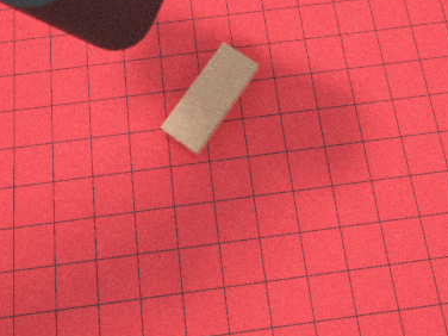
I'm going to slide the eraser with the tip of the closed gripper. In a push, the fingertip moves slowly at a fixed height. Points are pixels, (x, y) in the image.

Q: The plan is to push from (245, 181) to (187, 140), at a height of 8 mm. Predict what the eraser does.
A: It slides, and turns clockwise by about 25° (seen from above).
